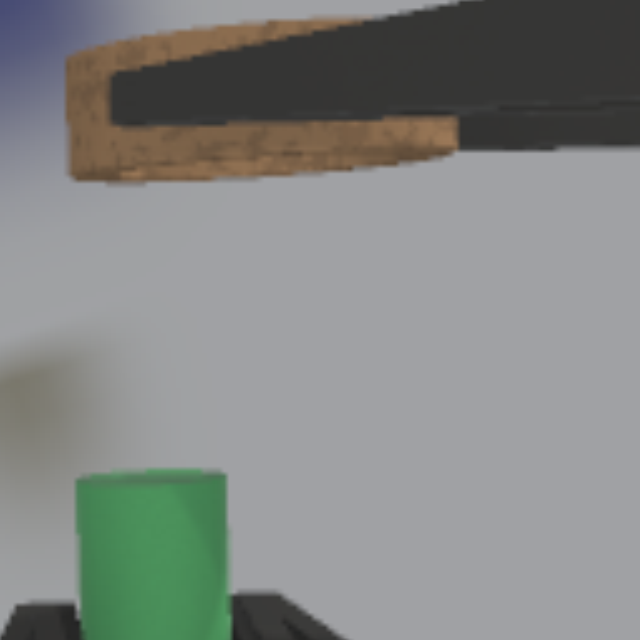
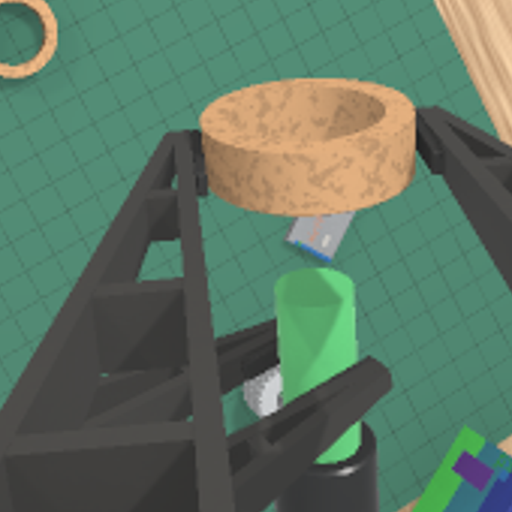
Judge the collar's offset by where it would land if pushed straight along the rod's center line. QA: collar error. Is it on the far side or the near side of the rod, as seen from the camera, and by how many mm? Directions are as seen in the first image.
Near side, 4.2 mm

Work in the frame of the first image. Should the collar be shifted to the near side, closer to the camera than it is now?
No

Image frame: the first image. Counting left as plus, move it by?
11.0 mm
